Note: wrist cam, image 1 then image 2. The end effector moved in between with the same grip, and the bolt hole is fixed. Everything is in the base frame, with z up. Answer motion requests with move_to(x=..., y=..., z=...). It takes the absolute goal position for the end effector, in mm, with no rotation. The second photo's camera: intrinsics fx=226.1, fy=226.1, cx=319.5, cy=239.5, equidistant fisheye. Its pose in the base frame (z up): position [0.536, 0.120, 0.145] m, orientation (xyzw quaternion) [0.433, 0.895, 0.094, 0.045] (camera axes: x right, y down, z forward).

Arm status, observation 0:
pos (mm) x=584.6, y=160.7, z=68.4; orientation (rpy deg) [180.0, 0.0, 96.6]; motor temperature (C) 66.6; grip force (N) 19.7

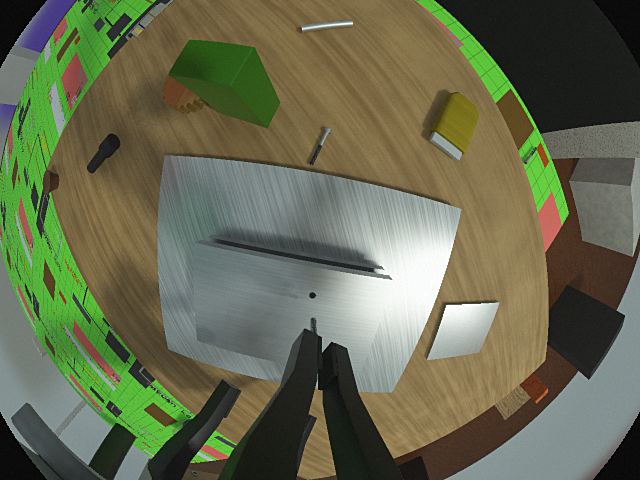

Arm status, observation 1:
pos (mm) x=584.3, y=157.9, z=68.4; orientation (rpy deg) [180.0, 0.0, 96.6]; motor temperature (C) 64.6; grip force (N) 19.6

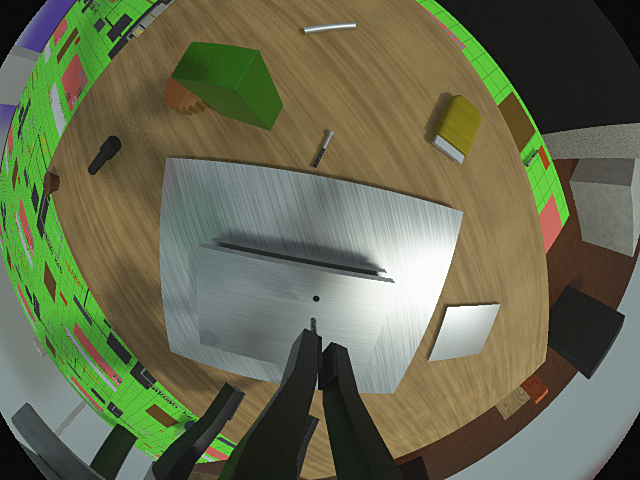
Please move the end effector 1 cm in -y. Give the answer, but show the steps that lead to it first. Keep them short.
Now at x=584.3, y=157.9, z=68.4
Move by x=0.0, y=-10.0, z=0.0
x: 584.3 + 0.0 = 584.3
y: 157.9 - 10.0 = 147.9
z: 68.4 + 0.0 = 68.4
Answer: move_to(x=584.3, y=147.9, z=68.4)
